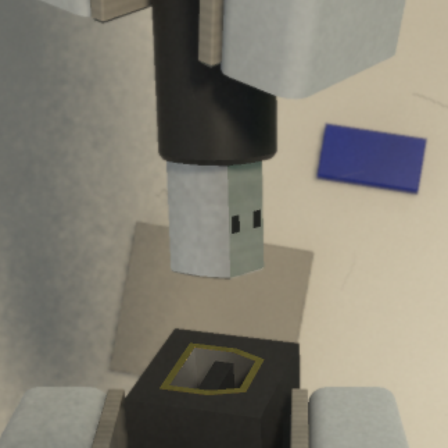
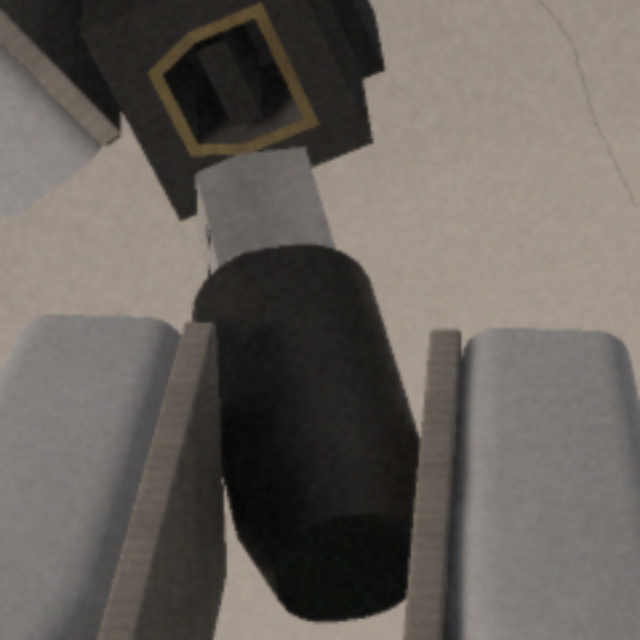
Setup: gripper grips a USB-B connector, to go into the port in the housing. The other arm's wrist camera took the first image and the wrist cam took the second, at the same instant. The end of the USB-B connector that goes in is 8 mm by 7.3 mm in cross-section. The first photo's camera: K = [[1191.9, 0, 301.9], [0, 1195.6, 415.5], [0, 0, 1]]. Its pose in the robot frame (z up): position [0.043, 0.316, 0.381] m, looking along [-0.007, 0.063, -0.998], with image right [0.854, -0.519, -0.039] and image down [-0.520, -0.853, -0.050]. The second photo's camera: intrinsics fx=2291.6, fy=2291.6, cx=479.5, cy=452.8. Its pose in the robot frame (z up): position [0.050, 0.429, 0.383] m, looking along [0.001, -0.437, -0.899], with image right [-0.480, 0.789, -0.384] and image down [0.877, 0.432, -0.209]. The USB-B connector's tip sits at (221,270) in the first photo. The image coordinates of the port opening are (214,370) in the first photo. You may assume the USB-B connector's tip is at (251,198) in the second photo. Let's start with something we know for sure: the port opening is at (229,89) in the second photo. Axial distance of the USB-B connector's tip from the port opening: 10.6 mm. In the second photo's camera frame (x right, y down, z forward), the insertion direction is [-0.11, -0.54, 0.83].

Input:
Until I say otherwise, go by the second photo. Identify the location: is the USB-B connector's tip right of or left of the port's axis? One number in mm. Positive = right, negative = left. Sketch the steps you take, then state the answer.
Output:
Tip at (251,198), port at (229,89)
Gap along the axis ≈ 10.6 mm
Pushed straight in, it lands at (247,131)
Its miss has a component of 15.5 px right
Scale that way ≈ 14.25 px/mm
Offset = 15.5 / 14.25 = 1.1 mm
So: 1.1
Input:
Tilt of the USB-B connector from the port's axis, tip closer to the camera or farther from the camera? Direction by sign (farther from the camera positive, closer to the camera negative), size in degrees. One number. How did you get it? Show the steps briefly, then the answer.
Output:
If it were straight, the USB-B connector would be seen about 27° from end-on
It's seen about 38° from end-on
Its tail end leans 38 - 27 = 11° farther from the camera, so its tip points closer to the camera
So: -11
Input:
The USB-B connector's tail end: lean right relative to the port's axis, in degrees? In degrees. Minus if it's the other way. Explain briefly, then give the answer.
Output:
Tip at (251,198)
30 mm back along its center line: (334,511)
If it were straight, that would be at (264,439)
The difference has a component of 68.0 px right
At about 17.56 px/mm, that's 68.0 / 17.56 = 3.9 mm
Its tail end leans asin(3.9 / 30) = 7° that way, so its tip points left
So: 7
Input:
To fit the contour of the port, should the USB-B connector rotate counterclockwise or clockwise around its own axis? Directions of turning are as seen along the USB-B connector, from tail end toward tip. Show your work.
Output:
Across its tip, its midline runs from (196,204) to (304,193)
Matched to the port, that would run from (201,220) to (300,177)
So it's rolled about 22° clockwise
So: Counterclockwise
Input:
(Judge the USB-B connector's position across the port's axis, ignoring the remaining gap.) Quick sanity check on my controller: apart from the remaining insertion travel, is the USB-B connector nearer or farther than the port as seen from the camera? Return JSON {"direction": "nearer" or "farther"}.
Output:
{"direction": "farther"}
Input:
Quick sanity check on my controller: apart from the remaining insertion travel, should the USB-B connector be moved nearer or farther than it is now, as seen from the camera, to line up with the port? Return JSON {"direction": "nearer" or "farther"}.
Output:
{"direction": "nearer"}
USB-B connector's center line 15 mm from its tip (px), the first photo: (217,128)
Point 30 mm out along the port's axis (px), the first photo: (197,104)
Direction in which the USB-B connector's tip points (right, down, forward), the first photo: [0.00, 0.94, 0.35]
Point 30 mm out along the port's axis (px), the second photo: (238,297)
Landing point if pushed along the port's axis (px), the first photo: (226,355)
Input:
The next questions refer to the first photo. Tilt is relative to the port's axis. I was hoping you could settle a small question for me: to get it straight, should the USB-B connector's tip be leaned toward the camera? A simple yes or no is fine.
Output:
No
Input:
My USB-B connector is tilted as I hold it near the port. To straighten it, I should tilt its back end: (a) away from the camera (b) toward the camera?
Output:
b
